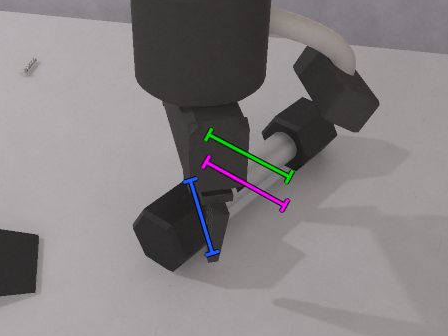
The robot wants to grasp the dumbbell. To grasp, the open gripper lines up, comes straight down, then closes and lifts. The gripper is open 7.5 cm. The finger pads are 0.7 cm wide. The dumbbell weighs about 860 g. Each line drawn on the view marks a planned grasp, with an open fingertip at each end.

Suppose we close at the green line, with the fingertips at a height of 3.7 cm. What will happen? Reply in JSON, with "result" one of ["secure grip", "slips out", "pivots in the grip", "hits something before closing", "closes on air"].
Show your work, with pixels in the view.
Open fingertips: (208, 134) and (289, 176)
Way in: clear.
Between the pads: nothing. They close 0.4 cm short of it.
Answer: {"result": "closes on air"}
